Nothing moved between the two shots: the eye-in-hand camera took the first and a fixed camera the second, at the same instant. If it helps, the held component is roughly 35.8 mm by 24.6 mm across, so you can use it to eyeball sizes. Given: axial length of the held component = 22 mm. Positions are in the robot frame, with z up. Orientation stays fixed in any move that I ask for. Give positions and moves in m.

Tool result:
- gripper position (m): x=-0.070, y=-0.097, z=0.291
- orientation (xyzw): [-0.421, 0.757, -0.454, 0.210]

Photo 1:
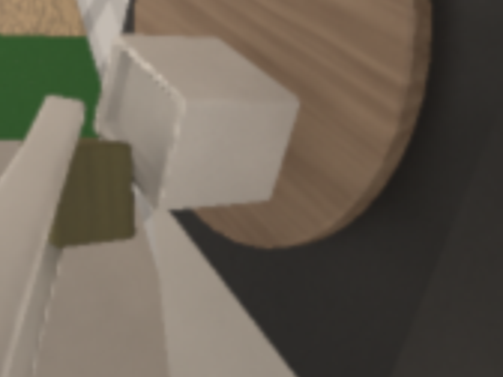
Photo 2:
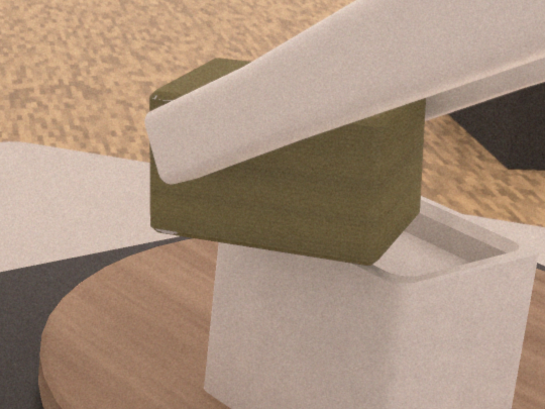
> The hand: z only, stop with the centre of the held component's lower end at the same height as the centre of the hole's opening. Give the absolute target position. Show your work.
Now at x=-0.070, y=-0.097, z=0.291
Move by x=0.000, y=0.000, z=-0.003
x: -0.070 + 0.000 = -0.070
y: -0.097 + 0.000 = -0.097
z: 0.291 - 0.003 = 0.288
=> x=-0.070, y=-0.097, z=0.288
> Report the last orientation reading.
[-0.421, 0.757, -0.454, 0.210]
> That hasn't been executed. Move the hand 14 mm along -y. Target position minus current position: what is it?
x=0.000, y=-0.014, z=0.000
